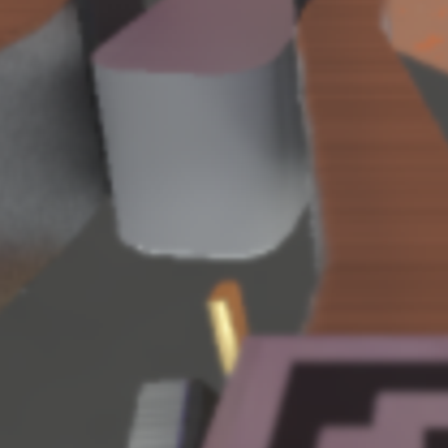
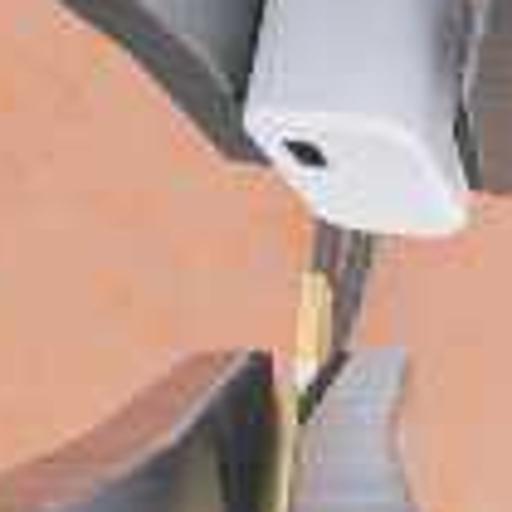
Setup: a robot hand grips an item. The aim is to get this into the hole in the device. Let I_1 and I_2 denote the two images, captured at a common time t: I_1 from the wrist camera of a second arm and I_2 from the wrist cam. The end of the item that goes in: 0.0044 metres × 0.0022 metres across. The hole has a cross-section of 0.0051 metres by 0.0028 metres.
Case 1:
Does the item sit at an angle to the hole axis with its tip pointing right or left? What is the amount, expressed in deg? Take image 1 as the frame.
Left, 5°
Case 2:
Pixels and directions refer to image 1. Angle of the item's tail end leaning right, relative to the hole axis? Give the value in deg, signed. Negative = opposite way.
5
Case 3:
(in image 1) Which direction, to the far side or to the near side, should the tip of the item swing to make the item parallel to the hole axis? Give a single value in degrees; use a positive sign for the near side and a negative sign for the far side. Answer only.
8
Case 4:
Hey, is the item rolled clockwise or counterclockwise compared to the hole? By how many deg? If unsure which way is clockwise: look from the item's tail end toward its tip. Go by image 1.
Can't tell exactly from this view: somewhere between 11° clockwise and 38° counterclockwise. I'd look again from closer, or from another side.
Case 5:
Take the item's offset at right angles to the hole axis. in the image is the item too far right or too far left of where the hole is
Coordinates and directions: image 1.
too far right
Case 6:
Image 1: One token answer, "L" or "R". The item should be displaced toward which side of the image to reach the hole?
L
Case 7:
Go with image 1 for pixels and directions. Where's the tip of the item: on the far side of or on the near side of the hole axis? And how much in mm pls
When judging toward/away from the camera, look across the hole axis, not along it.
Far side, 3.7 mm
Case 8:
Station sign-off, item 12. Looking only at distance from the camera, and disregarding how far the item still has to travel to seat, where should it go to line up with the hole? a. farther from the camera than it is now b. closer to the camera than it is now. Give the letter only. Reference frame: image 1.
b
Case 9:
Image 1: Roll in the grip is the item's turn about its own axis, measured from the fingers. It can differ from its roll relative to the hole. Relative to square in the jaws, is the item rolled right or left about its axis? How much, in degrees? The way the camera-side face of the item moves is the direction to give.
Hard to tell from this view: somewhere between 20° left and 28° right. A closer look or another angle would help.
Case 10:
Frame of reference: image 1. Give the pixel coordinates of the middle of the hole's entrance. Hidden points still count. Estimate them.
(182, 224)
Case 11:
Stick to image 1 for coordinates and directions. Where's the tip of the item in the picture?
(222, 291)
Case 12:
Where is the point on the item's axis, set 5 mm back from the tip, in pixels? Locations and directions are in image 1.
(231, 331)
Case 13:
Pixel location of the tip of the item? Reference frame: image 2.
(317, 283)
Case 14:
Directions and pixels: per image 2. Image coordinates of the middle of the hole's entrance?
(306, 154)
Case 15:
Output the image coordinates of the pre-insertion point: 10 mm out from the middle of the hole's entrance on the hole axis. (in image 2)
(288, 253)
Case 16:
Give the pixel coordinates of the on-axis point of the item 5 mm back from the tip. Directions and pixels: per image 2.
(314, 331)
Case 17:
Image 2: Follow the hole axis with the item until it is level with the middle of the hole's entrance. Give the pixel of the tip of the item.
(336, 177)
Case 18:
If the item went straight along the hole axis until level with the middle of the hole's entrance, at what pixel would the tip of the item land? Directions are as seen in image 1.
(212, 203)
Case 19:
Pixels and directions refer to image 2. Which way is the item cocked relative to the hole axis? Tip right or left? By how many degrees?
Left, 5°
